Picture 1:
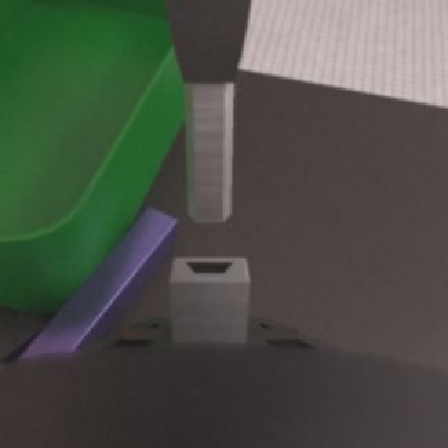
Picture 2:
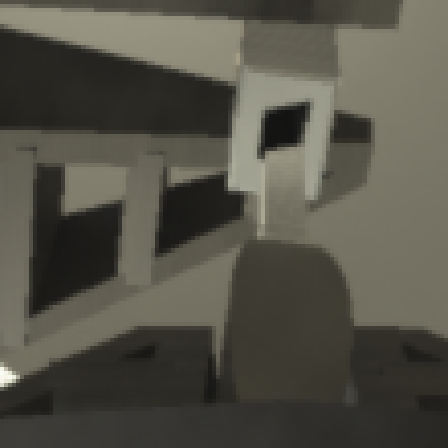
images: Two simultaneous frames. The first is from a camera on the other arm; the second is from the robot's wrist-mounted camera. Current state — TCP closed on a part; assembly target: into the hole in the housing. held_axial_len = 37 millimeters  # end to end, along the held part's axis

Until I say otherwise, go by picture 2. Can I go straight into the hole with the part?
Yes. It's lined up and straight, so push it straight in.
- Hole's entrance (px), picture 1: (209, 267)
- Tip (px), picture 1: (209, 218)
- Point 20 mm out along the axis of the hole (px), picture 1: (209, 108)
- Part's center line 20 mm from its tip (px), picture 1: (208, 35)
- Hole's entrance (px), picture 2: (282, 136)
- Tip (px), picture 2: (280, 174)
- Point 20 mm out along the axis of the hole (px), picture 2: (282, 258)
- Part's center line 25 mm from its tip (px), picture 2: (280, 354)
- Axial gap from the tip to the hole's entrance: 7 mm
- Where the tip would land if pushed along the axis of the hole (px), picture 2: (280, 136)
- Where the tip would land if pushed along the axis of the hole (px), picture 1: (209, 267)
